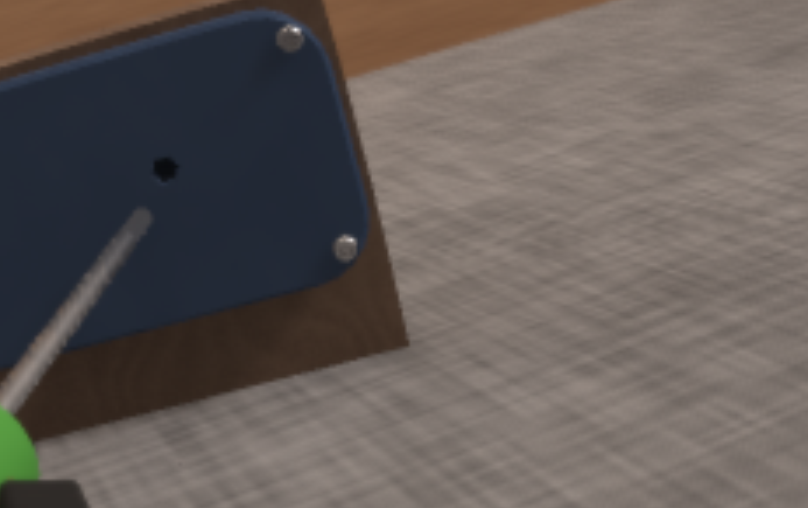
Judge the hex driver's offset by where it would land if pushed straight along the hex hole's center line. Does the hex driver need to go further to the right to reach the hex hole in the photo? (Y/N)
Y

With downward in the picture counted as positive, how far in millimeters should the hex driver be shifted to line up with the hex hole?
-7 mm

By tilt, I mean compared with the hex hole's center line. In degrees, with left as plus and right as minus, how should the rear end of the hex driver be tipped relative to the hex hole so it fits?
-16°

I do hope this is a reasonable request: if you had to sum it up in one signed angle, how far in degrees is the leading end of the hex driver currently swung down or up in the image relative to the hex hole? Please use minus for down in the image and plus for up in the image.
+11°
